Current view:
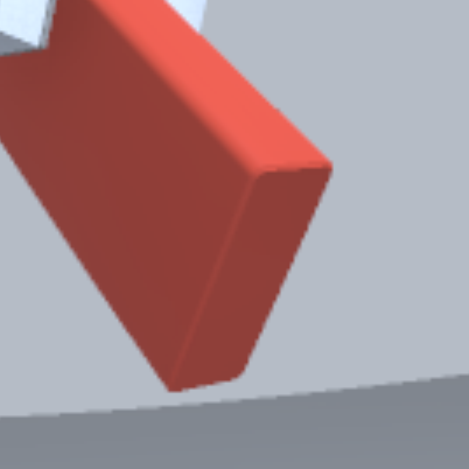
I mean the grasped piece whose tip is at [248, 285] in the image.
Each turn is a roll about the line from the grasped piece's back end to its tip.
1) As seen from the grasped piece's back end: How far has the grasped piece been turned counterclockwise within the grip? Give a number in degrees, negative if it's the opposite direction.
-20
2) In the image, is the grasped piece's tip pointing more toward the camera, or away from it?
Toward
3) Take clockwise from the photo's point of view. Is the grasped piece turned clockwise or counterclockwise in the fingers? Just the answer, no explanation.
Counterclockwise
